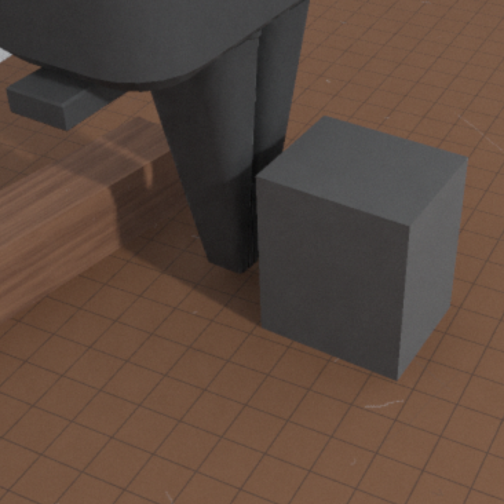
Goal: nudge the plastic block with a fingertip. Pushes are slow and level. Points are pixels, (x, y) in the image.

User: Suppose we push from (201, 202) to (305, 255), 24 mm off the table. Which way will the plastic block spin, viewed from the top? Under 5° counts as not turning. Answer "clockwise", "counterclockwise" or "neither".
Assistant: counterclockwise
